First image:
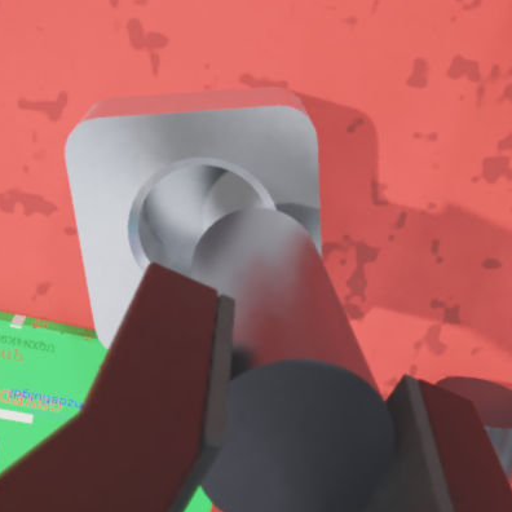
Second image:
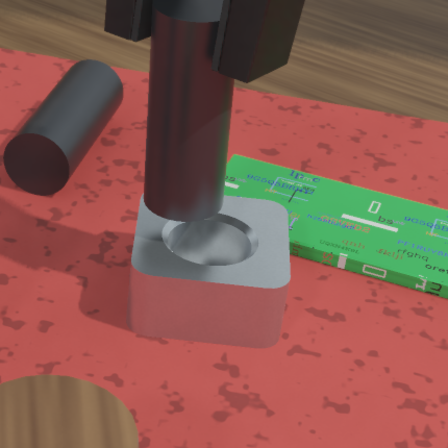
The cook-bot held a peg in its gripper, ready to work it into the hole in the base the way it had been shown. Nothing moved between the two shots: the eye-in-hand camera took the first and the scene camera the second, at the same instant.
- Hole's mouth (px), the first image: (204, 233)
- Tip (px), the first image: (255, 270)
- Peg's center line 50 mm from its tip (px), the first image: (286, 413)
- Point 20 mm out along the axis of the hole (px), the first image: (201, 273)
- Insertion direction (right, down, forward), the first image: [-0.07, -0.45, 0.89]
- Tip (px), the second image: (183, 199)
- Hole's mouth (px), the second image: (210, 237)
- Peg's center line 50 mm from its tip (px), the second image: (194, 34)
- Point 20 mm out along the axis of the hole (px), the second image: (218, 176)
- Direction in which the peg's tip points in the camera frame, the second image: [-0.03, 0.82, 0.58]
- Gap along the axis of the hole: 8.7 mm
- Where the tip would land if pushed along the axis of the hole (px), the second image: (180, 225)
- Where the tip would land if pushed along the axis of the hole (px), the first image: (254, 253)

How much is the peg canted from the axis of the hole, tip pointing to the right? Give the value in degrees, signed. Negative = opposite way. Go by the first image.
-2

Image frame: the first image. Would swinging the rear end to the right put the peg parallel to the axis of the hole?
No

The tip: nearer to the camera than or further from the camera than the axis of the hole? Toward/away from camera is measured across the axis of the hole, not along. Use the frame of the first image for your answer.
Further

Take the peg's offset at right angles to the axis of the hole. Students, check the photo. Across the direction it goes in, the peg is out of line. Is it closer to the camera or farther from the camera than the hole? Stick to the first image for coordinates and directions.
Farther

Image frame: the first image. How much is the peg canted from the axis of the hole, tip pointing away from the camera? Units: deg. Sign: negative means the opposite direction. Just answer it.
1
